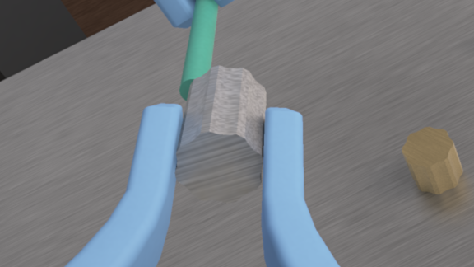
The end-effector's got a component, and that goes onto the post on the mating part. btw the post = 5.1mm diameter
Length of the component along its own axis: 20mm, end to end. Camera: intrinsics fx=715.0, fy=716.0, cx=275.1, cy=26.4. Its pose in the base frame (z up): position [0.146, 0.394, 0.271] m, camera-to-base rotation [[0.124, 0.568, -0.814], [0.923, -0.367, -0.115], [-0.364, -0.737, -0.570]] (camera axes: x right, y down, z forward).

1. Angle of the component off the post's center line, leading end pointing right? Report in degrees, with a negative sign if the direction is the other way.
1
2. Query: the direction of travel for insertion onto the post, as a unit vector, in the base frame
[-0.99, 0.06, -0.15]
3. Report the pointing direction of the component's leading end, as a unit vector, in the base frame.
[-0.98, 0.08, -0.16]
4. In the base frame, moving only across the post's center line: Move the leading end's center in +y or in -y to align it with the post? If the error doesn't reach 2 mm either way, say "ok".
-y
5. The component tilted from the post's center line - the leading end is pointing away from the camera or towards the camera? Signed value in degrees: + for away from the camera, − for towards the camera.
0
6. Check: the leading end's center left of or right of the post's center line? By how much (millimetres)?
right, 6.1 mm
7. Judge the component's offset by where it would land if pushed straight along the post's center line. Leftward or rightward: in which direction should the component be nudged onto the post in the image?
Leftward
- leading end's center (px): (227, 98)
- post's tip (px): (193, 91)
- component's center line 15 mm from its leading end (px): (221, 149)
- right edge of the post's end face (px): (207, 92)
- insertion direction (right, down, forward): [-0.02, -0.47, 0.88]
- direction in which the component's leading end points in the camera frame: [0.01, -0.47, 0.88]
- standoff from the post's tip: 0.8 mm
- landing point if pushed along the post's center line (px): (227, 95)
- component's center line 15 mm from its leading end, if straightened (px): (223, 150)
